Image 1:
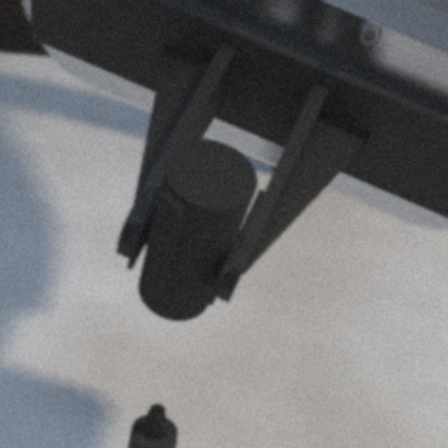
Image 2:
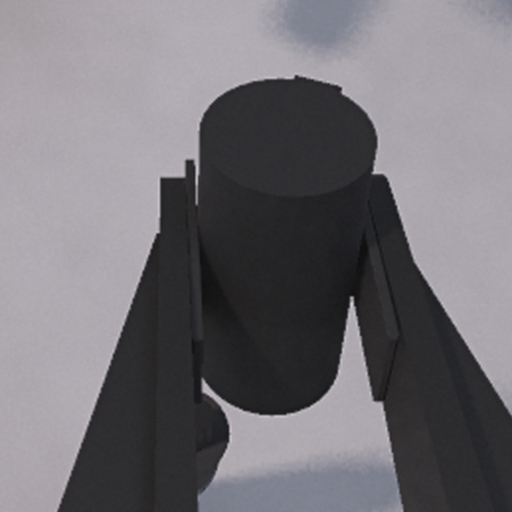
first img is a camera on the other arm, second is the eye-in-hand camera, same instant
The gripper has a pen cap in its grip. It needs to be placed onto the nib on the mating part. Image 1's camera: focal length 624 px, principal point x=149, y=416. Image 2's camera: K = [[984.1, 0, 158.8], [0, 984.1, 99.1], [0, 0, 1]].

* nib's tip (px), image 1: x=157, y=409
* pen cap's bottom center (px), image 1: x=174, y=290
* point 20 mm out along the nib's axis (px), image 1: x=165, y=354
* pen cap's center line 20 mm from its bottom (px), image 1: x=192, y=233
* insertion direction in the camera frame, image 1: [-0.09, 0.69, 0.72]
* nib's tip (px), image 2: x=200, y=414
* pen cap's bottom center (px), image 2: x=266, y=353
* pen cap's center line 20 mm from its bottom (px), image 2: x=277, y=244
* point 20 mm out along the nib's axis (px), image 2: x=228, y=372
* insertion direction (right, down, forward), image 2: [-0.17, 0.55, 0.82]
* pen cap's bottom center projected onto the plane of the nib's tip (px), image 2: x=205, y=435
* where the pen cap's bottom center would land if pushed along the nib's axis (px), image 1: x=158, y=400
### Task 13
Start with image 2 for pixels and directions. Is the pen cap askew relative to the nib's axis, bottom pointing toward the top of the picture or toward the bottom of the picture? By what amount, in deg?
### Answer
16° down
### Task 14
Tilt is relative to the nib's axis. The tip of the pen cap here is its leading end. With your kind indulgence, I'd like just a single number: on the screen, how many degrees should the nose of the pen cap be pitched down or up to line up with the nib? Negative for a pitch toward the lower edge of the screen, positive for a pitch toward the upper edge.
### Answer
+16°
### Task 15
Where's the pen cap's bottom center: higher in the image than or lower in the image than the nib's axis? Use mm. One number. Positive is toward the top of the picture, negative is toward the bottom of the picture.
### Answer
-3.3
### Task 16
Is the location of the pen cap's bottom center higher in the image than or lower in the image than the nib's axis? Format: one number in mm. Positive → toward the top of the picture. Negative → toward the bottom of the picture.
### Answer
-3.3
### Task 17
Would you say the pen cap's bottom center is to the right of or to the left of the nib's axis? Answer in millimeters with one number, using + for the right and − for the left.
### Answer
0.8
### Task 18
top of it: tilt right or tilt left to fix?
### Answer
right
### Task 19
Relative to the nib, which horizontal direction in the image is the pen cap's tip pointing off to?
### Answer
Right
